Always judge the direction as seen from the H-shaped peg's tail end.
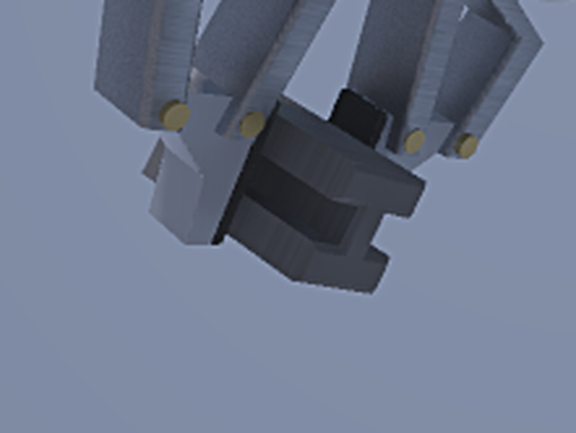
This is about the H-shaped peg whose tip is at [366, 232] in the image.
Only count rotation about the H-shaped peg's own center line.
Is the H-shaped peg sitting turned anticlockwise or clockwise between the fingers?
anticlockwise
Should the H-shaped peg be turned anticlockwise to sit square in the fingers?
no
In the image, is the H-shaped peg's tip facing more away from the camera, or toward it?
toward
